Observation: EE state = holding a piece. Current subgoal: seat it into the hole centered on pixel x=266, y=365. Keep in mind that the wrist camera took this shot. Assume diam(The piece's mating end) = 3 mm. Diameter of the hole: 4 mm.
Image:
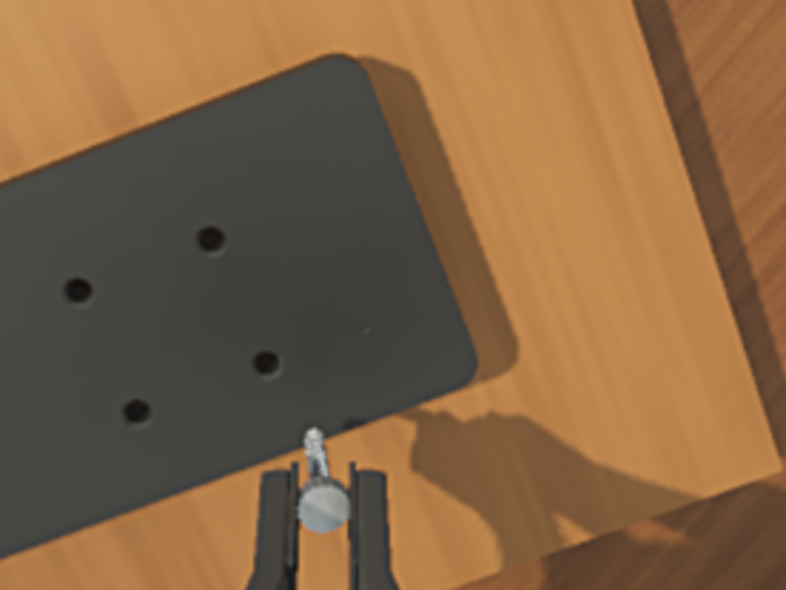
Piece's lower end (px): [314, 437]
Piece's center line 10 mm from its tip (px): [319, 474]
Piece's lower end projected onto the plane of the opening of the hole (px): [313, 412]
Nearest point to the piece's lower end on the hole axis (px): [265, 388]

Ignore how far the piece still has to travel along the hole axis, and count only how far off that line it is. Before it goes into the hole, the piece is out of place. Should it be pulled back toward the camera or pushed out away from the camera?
Pulled back

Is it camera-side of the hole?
No.

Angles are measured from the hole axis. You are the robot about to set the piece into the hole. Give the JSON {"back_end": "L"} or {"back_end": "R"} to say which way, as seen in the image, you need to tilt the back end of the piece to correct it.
{"back_end": "L"}

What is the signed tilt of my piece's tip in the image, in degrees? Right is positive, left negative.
-3.6°
